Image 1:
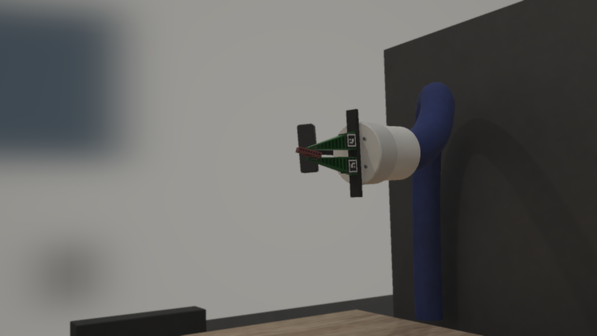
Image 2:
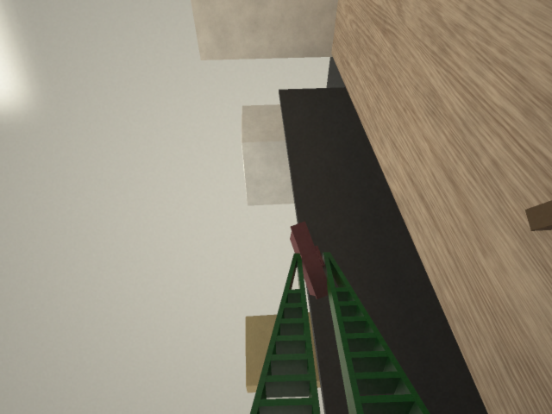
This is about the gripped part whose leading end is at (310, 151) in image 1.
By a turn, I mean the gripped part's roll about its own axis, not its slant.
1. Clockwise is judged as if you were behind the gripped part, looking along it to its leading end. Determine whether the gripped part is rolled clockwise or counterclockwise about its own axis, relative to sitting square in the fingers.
Counterclockwise
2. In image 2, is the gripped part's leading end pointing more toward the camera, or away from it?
Away
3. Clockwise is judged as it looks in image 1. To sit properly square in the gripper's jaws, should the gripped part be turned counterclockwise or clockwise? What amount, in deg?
Counterclockwise, 17°
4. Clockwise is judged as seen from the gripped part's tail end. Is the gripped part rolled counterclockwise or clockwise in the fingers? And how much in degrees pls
Counterclockwise, 17°
